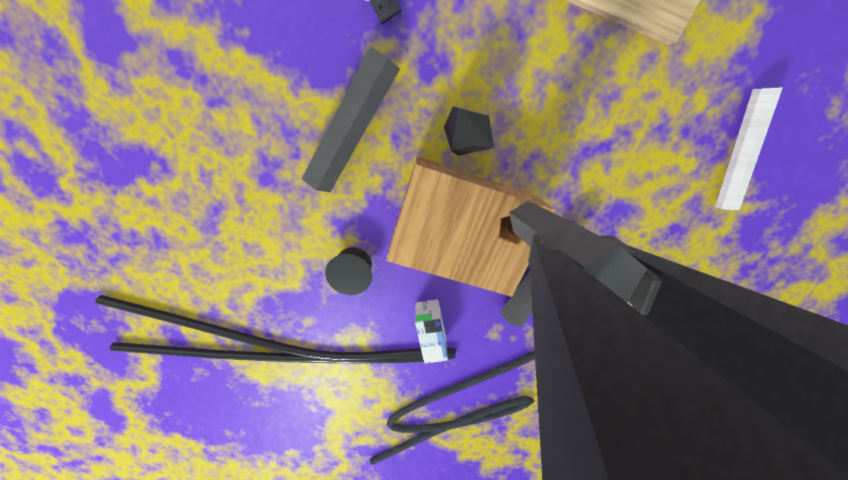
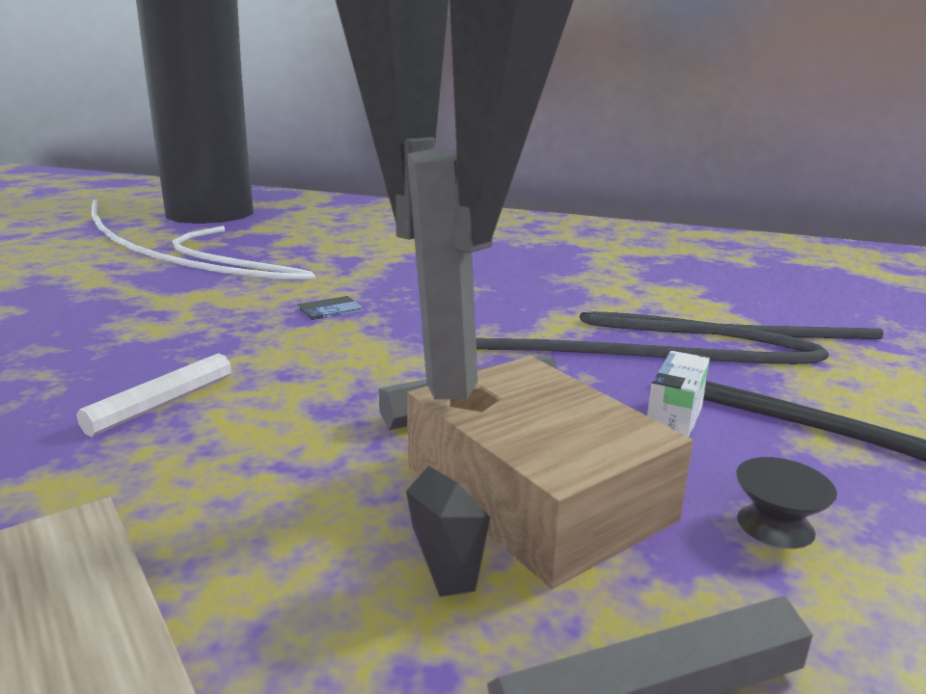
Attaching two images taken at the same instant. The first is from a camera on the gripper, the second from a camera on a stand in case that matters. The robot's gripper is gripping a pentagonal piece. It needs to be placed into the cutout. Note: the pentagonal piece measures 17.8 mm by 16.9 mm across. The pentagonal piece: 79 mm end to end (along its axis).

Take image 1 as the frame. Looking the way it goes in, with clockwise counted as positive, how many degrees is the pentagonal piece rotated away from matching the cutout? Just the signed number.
-16
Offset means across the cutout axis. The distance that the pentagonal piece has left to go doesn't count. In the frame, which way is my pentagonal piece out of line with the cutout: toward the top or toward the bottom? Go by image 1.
top
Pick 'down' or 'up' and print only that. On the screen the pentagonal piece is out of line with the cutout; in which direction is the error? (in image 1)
up
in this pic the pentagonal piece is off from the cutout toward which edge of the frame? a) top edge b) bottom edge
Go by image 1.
a
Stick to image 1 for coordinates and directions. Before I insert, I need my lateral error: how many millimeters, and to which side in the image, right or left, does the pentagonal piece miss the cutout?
2.9 mm, right
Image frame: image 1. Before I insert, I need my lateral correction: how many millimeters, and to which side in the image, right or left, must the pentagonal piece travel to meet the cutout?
2.9 mm, left
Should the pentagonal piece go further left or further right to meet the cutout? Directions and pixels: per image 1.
left
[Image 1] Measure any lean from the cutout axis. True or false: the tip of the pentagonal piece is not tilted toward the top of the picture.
True
